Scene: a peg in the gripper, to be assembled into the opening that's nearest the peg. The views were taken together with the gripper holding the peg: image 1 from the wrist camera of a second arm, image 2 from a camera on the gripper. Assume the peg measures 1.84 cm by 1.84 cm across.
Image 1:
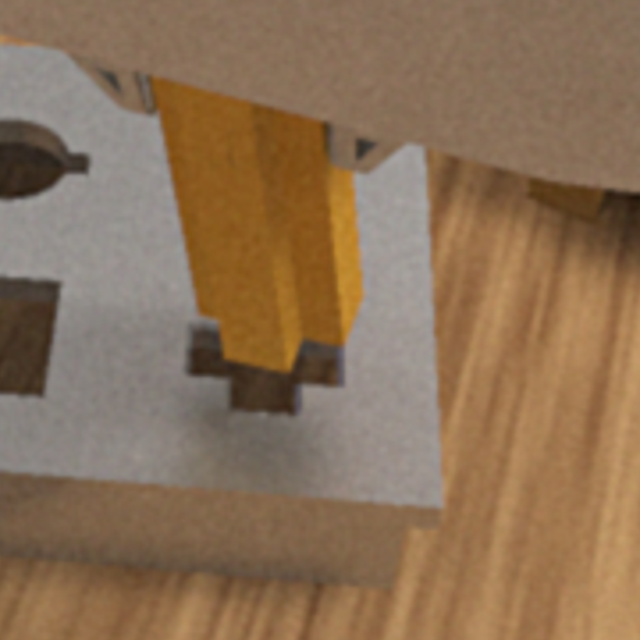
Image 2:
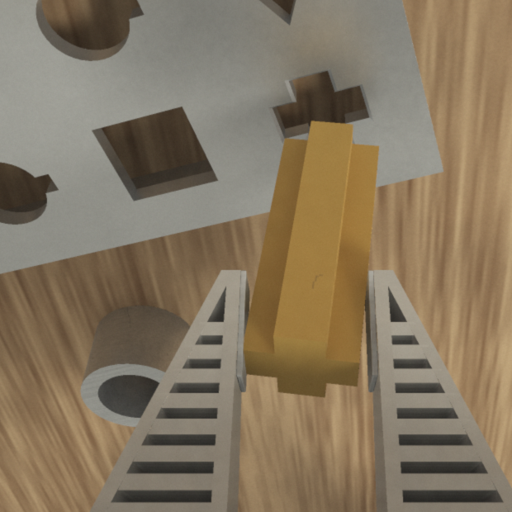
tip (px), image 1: (280, 306)
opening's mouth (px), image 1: (264, 353)
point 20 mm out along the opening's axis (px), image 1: (277, 238)
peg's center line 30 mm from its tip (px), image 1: (256, 135)
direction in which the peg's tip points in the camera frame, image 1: [0.16, 0.64, 0.75]
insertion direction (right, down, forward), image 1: [-0.02, 0.72, 0.69]
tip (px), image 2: (331, 156)
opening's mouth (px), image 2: (321, 114)
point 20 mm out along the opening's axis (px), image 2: (322, 175)
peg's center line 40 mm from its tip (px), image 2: (305, 331)
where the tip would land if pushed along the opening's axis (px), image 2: (330, 123)
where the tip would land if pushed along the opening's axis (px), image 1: (273, 369)
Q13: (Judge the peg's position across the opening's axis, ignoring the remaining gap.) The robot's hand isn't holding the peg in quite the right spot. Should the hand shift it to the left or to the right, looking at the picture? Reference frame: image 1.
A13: It should shift it to the left.
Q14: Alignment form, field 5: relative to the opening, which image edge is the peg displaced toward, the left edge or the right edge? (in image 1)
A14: Right edge
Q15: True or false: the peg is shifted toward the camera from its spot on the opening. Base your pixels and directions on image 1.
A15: True
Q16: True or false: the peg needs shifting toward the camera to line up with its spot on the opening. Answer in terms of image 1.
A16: False
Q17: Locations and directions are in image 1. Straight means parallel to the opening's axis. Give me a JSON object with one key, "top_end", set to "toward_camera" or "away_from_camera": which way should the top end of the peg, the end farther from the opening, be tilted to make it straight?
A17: {"top_end": "away_from_camera"}
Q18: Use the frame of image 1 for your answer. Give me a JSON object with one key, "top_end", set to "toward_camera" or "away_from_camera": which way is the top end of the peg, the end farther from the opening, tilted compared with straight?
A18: {"top_end": "toward_camera"}
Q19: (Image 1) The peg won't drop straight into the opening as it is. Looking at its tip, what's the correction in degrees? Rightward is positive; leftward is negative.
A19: -9°
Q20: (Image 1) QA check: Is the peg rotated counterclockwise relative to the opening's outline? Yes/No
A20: No
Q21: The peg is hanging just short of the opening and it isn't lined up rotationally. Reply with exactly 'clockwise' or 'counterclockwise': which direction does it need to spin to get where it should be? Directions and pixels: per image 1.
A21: counterclockwise
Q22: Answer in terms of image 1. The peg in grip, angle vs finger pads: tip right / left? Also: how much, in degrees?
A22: right, 7°
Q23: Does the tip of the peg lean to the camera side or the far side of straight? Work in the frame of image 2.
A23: It leans to the camera side, by 9°.
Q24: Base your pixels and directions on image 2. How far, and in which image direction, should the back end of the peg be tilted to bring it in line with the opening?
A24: 8° to the right
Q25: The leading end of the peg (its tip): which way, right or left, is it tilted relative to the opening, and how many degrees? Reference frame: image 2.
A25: Right, 8°
